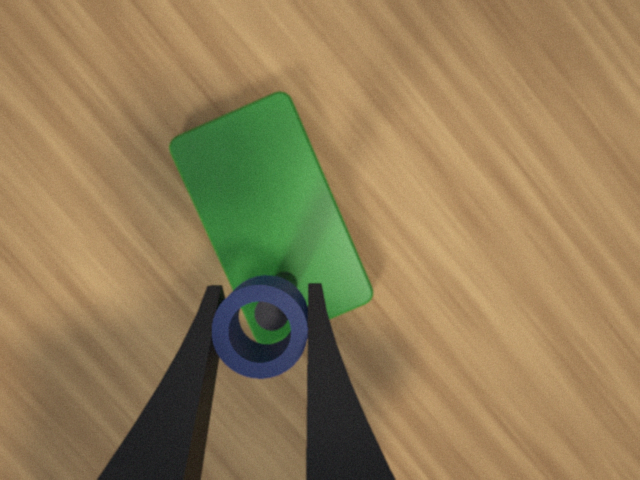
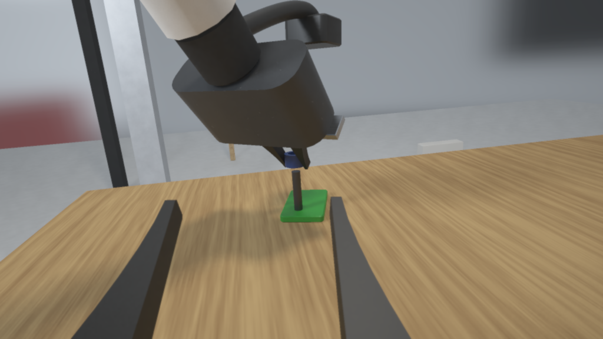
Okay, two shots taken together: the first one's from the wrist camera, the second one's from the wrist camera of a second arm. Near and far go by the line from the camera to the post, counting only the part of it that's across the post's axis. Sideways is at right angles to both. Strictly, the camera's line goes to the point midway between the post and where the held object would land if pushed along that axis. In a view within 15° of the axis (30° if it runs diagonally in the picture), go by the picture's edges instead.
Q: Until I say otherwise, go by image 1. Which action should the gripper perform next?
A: It's lined up and straight, so push it straight on.
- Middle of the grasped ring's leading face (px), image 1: (266, 316)
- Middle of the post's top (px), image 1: (271, 313)
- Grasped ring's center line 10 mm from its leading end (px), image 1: (261, 329)
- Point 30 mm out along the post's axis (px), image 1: (252, 357)
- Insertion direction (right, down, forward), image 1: [-0.01, -0.09, 1.00]
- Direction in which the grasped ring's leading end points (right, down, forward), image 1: [-0.01, -0.09, 1.00]
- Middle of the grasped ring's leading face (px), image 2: (295, 165)
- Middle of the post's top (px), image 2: (295, 171)
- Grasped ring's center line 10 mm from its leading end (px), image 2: (294, 155)
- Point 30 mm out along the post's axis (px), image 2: (293, 139)
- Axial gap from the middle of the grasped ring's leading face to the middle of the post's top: 5.1 mm
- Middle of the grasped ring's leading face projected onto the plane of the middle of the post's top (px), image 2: (295, 170)
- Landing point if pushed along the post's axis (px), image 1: (269, 311)
